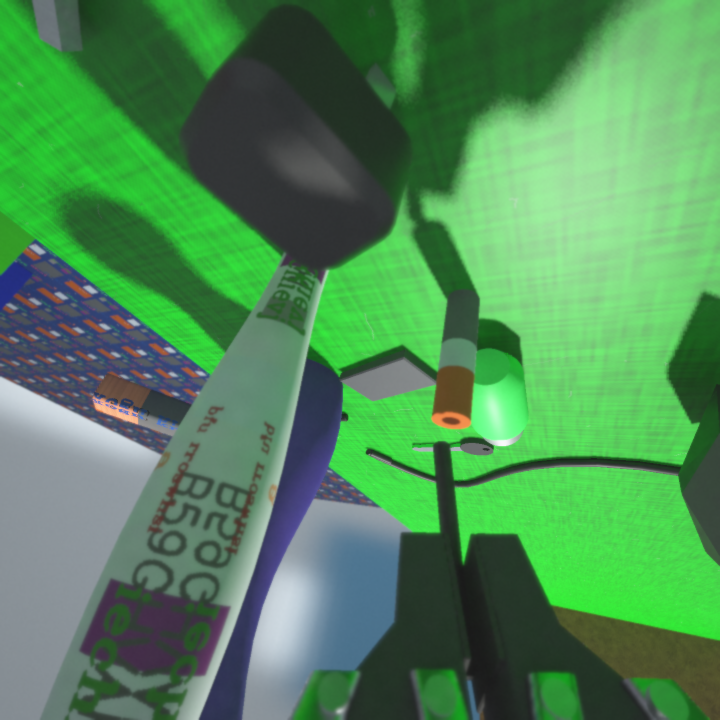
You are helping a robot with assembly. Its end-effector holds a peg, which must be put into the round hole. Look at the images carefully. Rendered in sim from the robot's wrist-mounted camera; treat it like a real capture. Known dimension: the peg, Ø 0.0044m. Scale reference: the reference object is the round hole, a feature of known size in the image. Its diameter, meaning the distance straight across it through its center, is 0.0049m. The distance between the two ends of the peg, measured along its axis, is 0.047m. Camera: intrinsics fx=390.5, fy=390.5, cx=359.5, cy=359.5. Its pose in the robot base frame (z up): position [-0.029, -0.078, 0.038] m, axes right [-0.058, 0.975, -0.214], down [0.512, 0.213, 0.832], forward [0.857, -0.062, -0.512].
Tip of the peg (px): (441, 442)
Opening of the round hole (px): (450, 420)
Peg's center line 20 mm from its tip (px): (449, 526)
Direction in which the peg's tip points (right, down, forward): [0.02, -0.85, 0.53]
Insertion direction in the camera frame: [0.21, -0.83, 0.51]
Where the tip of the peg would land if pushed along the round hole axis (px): (443, 418)
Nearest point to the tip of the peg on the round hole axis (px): (448, 445)
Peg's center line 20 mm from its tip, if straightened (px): (431, 524)

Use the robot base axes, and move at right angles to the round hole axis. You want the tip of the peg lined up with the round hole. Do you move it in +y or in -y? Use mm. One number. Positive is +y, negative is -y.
2

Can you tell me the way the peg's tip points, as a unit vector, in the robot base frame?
[0.02, -0.19, -0.98]

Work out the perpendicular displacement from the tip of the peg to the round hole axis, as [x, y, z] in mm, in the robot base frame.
[0.6, 2.0, 0.0]

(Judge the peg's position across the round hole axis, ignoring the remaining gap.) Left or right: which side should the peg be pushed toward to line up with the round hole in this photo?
right

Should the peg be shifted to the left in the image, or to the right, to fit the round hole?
It should be shifted to the right.
